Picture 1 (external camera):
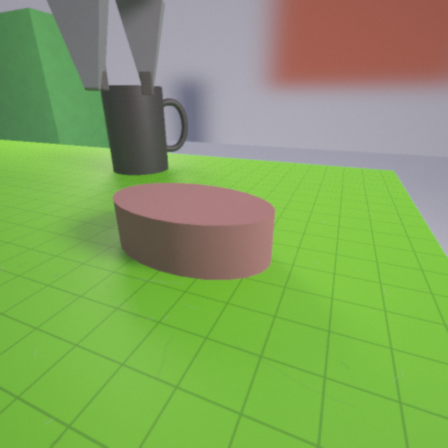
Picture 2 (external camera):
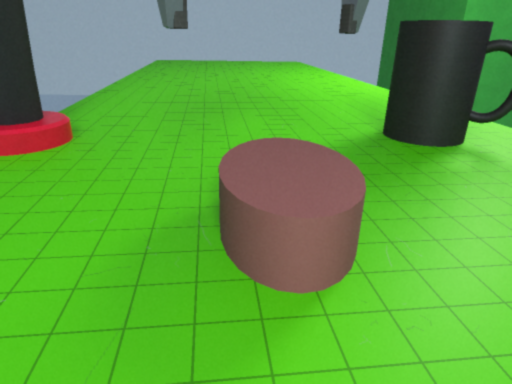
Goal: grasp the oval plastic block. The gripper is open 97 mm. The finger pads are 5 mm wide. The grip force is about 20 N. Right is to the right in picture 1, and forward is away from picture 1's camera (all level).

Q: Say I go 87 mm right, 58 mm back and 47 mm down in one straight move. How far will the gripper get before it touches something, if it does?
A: All the way
